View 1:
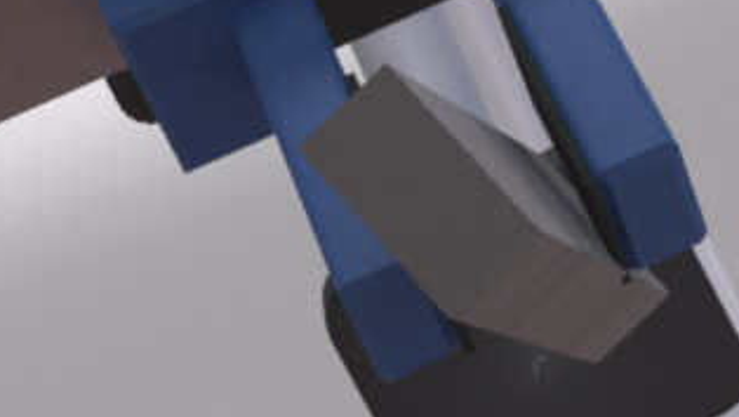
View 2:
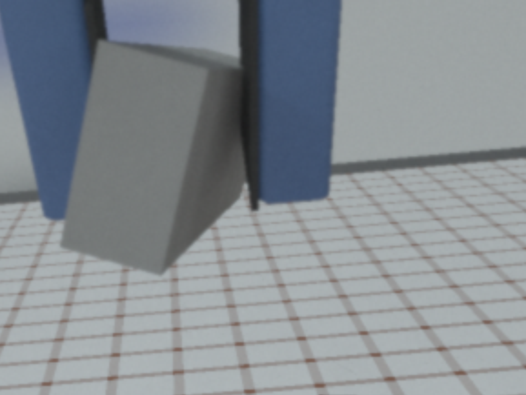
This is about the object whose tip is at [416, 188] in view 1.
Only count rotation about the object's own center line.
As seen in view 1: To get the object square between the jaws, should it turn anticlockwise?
no
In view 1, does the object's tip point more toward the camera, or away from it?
toward
